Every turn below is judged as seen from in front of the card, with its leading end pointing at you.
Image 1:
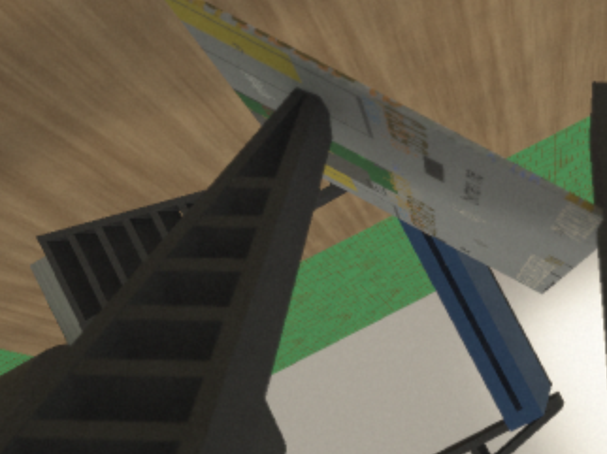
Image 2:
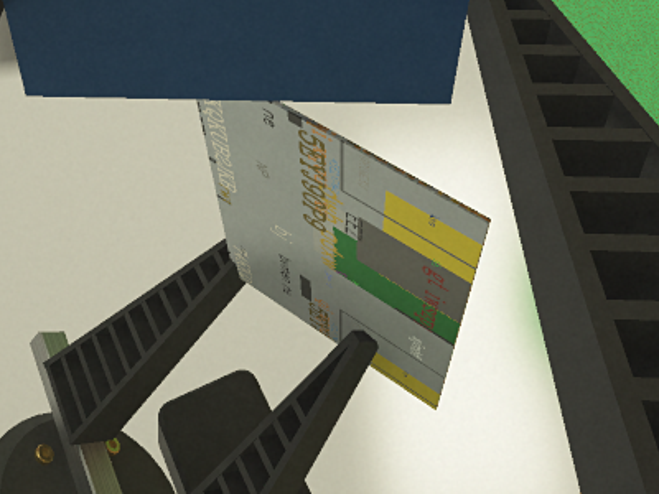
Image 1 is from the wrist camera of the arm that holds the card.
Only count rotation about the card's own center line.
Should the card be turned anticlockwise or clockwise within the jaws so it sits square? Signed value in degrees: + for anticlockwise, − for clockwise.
-27
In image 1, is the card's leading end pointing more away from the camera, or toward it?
Away
